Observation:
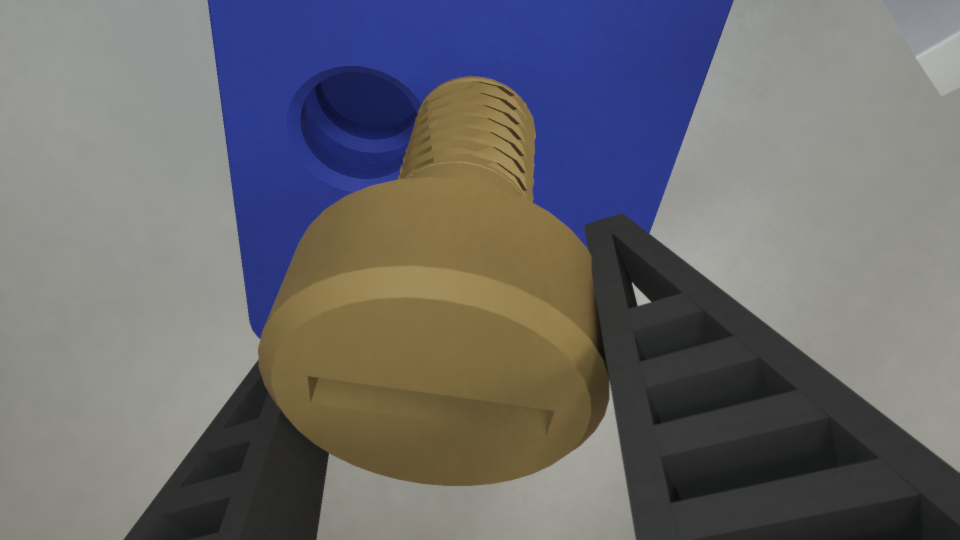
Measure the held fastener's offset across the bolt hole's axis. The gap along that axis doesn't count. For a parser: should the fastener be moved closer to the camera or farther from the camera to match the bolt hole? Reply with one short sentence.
It should be moved farther from the camera.
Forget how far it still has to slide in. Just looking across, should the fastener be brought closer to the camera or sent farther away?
farther away
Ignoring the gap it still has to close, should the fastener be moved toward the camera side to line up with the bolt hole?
No
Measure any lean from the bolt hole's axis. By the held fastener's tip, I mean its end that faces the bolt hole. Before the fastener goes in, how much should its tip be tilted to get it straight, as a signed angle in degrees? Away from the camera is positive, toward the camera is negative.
+5°
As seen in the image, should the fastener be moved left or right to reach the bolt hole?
Left
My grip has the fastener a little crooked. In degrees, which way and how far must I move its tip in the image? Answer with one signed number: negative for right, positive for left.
5°
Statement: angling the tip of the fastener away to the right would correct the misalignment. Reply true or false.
false
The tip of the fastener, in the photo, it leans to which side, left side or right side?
right
